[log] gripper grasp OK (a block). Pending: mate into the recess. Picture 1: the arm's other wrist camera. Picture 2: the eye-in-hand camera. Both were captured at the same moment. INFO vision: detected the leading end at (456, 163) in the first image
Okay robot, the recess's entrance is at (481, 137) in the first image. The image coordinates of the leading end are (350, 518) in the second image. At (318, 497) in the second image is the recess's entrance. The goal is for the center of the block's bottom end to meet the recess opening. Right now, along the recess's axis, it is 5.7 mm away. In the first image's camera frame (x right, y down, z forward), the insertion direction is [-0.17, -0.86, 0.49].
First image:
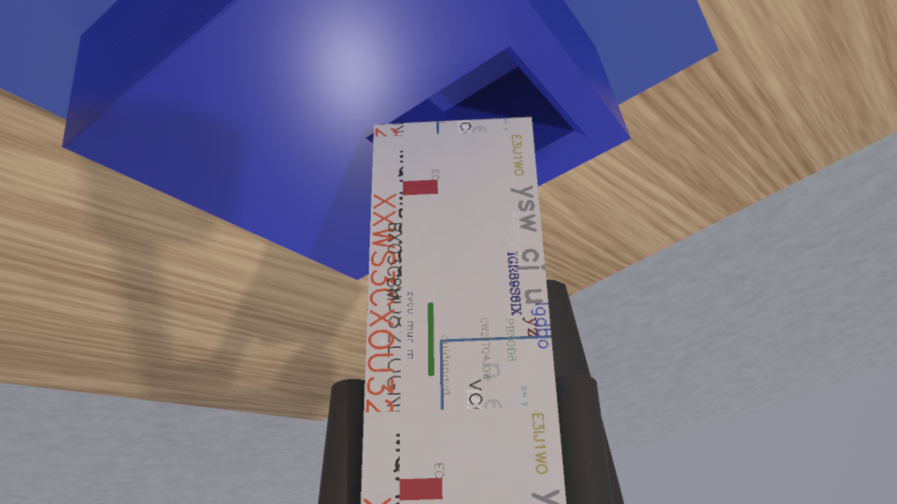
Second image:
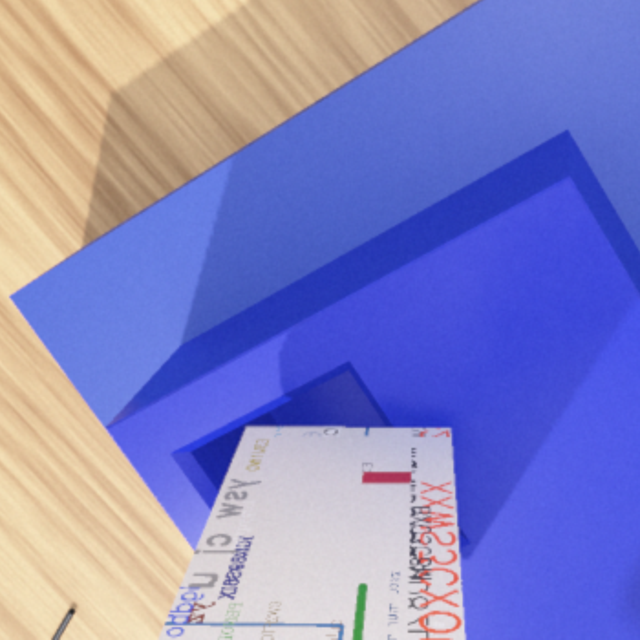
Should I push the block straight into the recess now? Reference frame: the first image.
Not yet. Tilt the block's back end 9° right and 4° toward the camera, pivoting on its leading end. Twist it 32° counterclockwise, as seen from its back end. Shift the block 6.8 mm right. Then slide it straight in.
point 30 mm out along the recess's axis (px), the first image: (507, 248)
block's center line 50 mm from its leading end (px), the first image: (462, 382)
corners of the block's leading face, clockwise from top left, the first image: (374, 123), (531, 116), (523, 196), (394, 202)
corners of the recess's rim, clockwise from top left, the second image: (185, 458), (345, 376), (454, 538), (292, 608)
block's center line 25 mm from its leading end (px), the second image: (336, 622)
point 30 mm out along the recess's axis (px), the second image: (262, 628)
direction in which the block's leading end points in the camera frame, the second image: [0.02, -0.21, 0.98]
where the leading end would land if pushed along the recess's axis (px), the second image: (357, 497)
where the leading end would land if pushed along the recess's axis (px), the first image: (451, 144)
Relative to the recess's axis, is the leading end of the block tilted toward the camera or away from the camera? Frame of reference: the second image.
away
